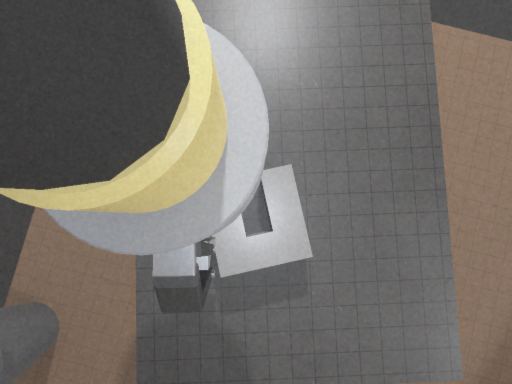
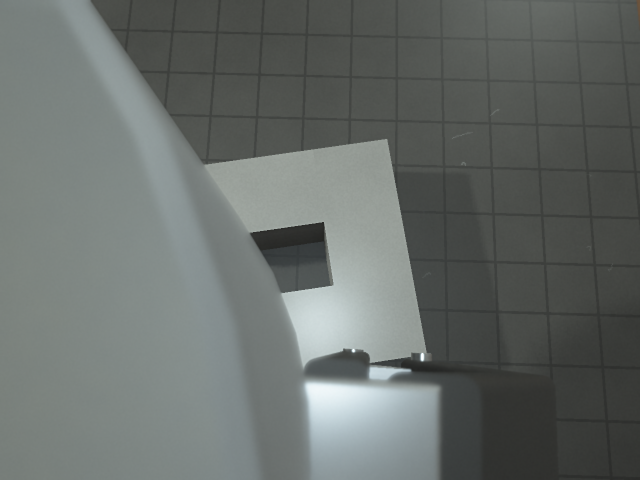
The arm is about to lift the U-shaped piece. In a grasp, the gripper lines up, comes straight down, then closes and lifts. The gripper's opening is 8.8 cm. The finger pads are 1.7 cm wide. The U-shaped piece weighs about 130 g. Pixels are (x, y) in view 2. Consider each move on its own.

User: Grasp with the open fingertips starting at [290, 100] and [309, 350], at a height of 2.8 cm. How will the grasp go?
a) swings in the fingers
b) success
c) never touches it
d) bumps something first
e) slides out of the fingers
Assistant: d

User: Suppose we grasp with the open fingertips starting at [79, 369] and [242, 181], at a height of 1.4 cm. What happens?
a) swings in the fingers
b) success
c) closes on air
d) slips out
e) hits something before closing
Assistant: e

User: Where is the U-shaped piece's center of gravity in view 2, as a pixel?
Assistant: [305, 264]
